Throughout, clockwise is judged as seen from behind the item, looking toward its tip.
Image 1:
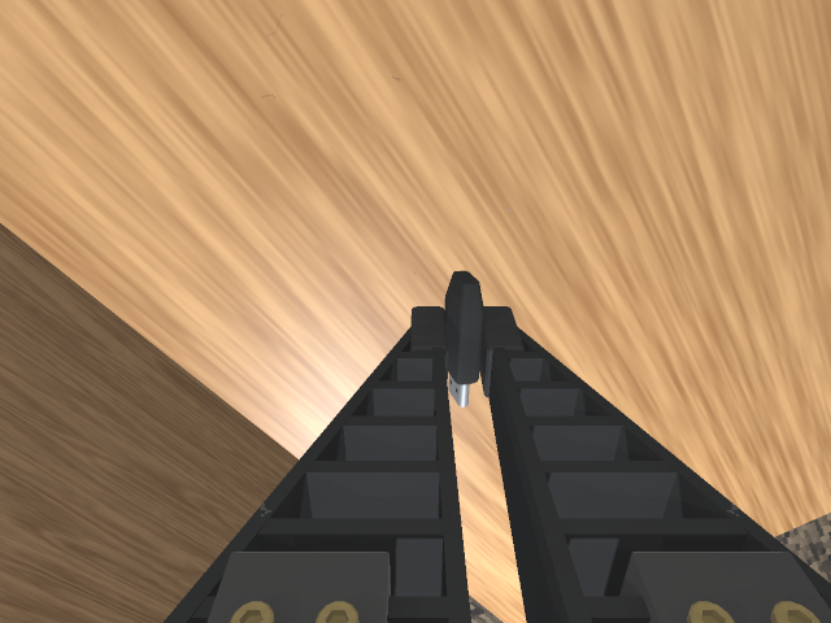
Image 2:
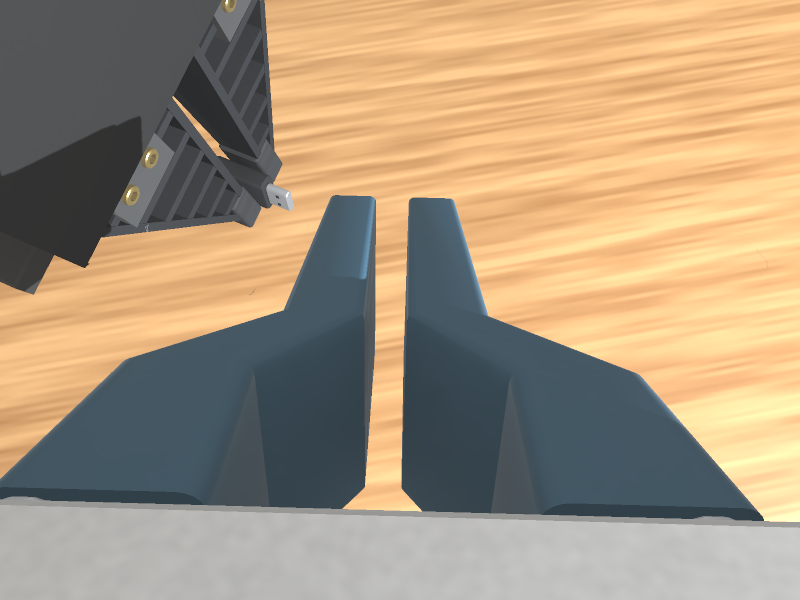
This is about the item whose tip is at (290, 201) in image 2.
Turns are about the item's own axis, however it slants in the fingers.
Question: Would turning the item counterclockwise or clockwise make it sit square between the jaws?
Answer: Clockwise

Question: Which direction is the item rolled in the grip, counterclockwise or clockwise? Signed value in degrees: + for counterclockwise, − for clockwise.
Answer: 17.2
